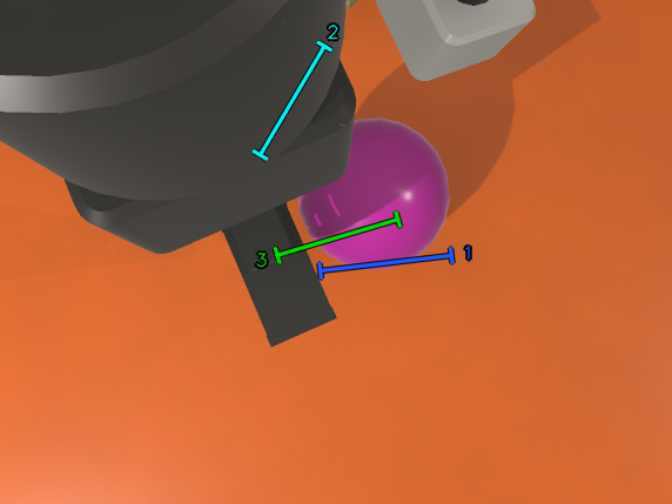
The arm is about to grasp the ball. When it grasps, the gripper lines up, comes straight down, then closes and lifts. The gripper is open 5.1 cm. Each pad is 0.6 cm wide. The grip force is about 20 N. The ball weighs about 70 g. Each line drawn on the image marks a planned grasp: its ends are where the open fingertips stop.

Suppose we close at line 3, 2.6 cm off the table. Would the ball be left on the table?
Yes.
